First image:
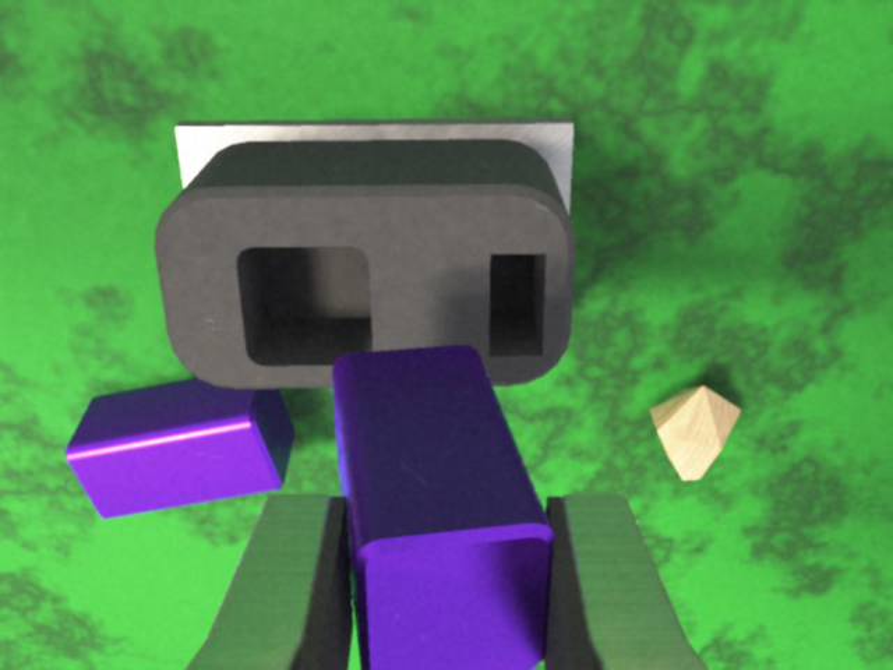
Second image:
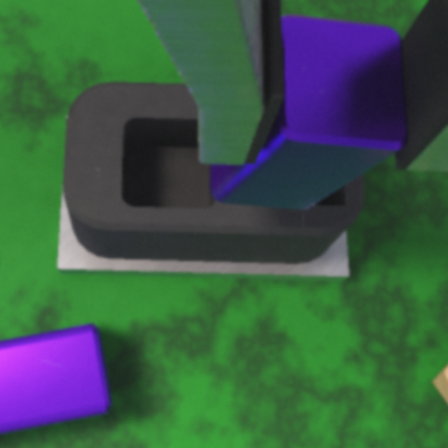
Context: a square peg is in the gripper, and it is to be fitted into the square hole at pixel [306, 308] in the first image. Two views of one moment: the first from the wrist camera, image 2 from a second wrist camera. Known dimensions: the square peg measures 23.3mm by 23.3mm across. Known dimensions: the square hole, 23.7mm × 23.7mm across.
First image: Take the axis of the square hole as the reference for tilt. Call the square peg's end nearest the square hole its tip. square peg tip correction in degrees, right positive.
9.8
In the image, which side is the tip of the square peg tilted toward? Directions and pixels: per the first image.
Left
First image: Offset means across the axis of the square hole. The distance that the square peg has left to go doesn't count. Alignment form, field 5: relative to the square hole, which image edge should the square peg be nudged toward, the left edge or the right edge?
Left edge
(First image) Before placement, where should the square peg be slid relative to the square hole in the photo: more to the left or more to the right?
It should be slid more to the left.
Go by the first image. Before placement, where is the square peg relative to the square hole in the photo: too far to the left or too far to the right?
It's too far to the right.
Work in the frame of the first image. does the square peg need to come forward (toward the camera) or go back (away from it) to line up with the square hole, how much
forward, 2.2 mm
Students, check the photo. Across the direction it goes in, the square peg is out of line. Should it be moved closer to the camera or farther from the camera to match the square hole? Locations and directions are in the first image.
Closer
